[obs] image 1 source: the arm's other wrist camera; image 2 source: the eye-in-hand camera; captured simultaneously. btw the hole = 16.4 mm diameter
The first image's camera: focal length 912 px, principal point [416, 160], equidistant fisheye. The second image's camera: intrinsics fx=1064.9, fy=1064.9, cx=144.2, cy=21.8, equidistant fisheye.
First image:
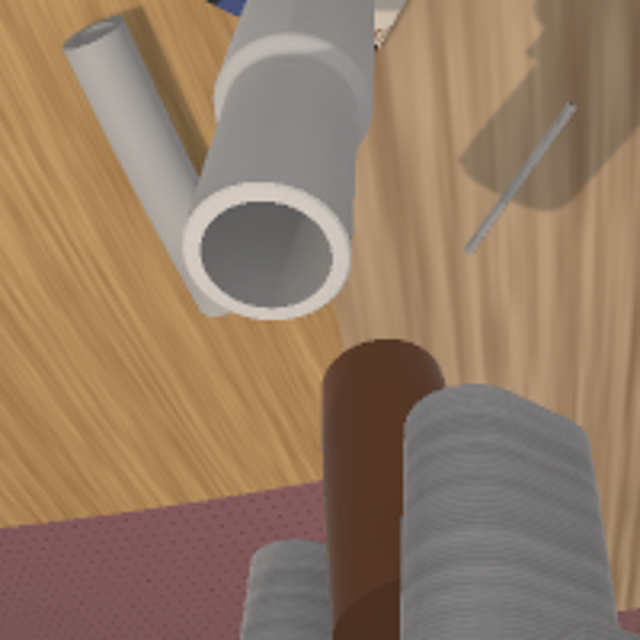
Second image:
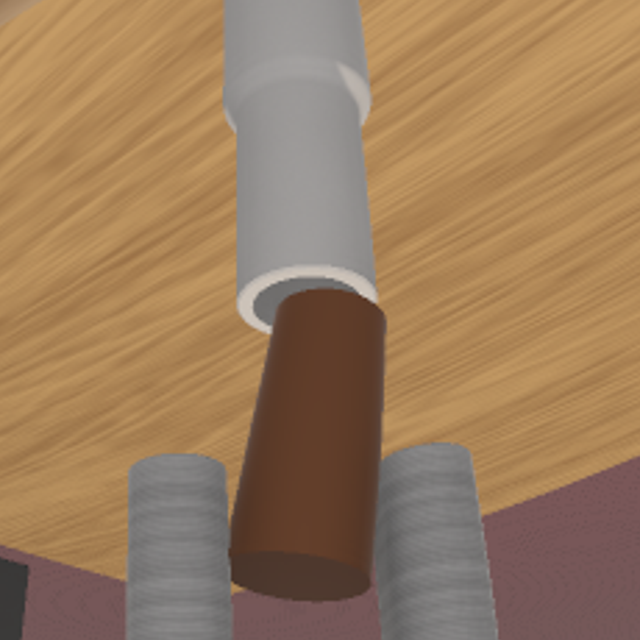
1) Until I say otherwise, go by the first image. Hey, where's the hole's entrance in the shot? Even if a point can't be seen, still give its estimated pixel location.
[265, 256]
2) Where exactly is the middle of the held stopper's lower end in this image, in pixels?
[382, 388]
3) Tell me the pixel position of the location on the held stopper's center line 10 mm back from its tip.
[393, 444]
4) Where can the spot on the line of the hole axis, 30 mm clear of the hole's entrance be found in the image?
[236, 439]
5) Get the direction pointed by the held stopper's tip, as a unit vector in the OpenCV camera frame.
[-0.14, -0.41, 0.90]
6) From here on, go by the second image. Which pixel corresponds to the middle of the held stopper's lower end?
[330, 320]
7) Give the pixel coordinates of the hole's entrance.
[307, 305]
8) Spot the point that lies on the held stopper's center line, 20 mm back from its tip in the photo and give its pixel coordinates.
[312, 457]
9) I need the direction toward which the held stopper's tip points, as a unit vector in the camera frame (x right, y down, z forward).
[0.20, -0.66, 0.73]
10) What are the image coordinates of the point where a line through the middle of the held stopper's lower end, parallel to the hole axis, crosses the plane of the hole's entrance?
[326, 240]
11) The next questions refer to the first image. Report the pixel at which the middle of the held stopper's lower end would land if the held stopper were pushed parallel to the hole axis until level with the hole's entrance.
[381, 319]
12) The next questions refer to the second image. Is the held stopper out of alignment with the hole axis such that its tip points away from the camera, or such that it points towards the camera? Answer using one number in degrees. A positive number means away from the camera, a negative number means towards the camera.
3.1
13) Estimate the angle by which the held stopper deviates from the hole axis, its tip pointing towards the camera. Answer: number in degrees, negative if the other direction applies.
-3.1
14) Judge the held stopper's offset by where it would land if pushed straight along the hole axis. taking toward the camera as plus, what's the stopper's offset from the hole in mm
+17 mm
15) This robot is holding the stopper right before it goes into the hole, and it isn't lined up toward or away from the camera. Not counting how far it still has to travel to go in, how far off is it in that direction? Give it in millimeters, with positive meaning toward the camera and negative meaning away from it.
+17 mm
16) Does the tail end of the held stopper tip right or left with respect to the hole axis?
left
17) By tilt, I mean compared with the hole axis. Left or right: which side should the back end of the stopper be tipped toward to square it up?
Right
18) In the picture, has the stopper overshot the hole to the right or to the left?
It has overshot to the right.
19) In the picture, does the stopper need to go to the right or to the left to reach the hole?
It needs to go to the left.
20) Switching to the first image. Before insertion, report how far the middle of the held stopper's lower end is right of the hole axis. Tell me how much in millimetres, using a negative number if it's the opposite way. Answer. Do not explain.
15
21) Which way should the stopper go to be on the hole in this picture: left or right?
left
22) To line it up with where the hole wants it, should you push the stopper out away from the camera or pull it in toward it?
Pull in
